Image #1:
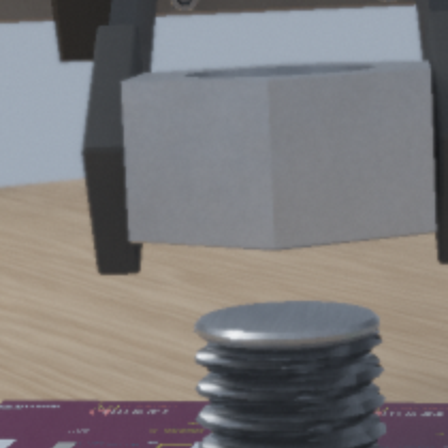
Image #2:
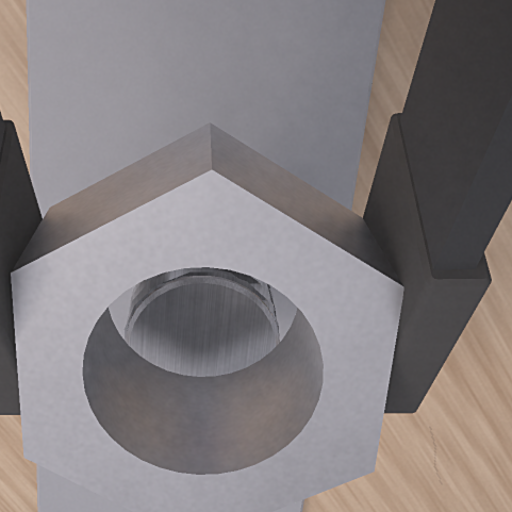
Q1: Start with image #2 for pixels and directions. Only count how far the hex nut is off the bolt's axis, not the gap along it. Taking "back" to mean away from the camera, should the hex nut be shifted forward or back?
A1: back
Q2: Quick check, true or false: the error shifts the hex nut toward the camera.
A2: True
